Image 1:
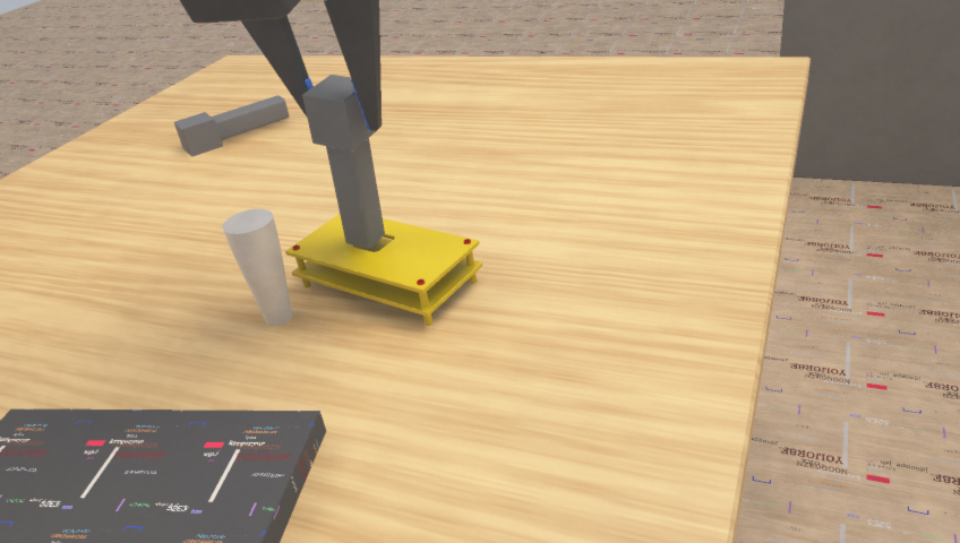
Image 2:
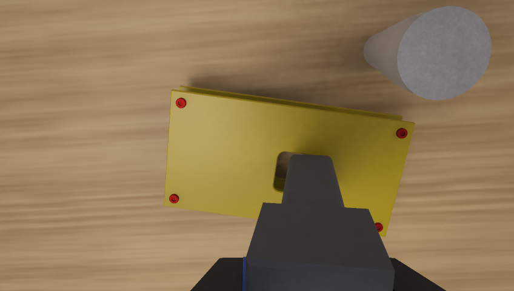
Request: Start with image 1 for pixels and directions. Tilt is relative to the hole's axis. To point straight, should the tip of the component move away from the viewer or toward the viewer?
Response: toward

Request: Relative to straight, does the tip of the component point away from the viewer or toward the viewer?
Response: away

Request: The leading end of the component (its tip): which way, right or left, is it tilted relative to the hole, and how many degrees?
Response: Left, 2°

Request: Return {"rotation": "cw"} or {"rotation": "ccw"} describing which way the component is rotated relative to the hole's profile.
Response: {"rotation": "ccw"}

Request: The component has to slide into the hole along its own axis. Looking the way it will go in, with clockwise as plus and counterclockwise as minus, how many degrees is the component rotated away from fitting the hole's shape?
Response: -7°

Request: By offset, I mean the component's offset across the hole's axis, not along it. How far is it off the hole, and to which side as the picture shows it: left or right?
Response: 5 mm to the left

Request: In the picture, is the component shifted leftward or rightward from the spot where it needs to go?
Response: It's shifted leftward.

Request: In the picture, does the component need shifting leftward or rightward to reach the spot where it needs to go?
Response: It needs shifting rightward.

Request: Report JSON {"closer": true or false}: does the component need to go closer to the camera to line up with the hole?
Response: {"closer": true}

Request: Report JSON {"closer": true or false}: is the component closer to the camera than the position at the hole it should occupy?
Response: {"closer": false}
